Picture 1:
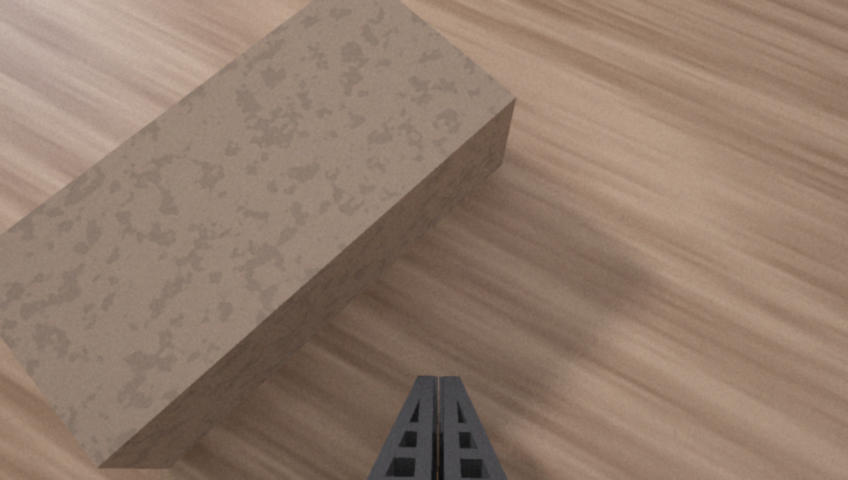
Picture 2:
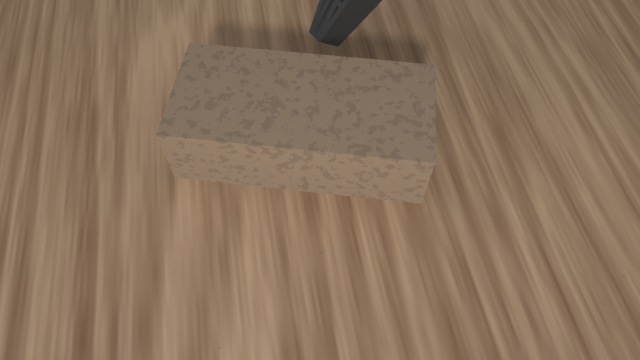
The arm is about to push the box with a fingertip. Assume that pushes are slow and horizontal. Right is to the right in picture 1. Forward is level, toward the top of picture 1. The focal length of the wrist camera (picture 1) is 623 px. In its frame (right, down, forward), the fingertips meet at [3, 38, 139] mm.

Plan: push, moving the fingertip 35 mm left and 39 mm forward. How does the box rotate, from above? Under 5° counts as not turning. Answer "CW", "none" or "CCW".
none

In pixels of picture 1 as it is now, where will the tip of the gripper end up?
[294, 245]

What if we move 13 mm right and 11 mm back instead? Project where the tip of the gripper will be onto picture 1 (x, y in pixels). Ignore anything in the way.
[497, 461]

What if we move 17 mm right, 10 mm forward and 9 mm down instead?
[507, 368]
